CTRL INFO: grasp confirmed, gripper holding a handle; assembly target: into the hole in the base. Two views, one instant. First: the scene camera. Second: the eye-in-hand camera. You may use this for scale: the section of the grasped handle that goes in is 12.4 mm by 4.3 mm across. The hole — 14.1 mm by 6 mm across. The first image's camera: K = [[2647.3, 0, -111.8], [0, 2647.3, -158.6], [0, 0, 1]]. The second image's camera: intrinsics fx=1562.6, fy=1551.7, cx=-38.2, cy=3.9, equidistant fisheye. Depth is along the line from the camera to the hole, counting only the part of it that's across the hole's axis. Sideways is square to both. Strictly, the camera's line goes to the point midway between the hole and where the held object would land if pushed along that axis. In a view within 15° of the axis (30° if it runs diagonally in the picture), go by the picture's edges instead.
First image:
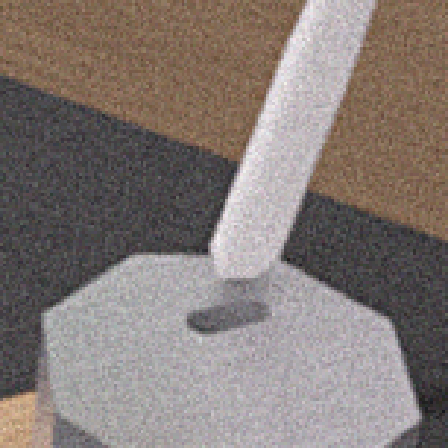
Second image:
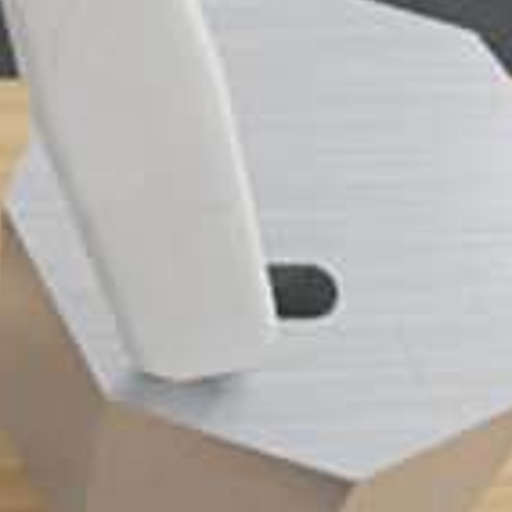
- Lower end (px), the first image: (236, 273)
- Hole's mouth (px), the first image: (229, 316)
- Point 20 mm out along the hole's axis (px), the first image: (243, 207)
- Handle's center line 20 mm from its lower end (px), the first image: (280, 160)
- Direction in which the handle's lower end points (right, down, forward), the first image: [-0.29, 0.90, 0.33]
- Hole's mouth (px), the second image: (260, 292)
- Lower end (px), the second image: (208, 361)
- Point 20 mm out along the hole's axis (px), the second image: (303, 157)
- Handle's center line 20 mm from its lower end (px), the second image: (171, 241)
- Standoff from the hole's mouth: 1.2 mm
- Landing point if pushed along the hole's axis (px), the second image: (206, 368)
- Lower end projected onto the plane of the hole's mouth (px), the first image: (235, 279)
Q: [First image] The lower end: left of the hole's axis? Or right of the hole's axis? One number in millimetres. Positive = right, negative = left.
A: 0.2
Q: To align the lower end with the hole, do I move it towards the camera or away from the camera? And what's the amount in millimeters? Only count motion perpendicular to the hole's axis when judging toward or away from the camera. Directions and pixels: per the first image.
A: 9.2 mm towards
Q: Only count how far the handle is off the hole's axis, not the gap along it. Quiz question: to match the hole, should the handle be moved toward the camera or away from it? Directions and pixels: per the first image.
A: Toward it
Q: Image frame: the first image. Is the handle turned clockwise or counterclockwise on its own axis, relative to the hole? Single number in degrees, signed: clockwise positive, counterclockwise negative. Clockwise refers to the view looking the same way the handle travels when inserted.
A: -2
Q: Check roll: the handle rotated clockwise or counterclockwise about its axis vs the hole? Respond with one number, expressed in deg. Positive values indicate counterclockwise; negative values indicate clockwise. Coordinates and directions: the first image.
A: 2
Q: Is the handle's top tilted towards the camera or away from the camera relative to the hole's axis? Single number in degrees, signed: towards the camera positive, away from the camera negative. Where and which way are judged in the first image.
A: -10
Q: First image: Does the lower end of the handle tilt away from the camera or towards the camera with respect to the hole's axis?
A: Towards
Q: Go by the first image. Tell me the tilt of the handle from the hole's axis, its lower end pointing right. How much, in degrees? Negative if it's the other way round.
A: -12
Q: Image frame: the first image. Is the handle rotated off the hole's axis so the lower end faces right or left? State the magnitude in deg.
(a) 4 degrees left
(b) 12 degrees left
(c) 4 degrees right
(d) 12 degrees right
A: b
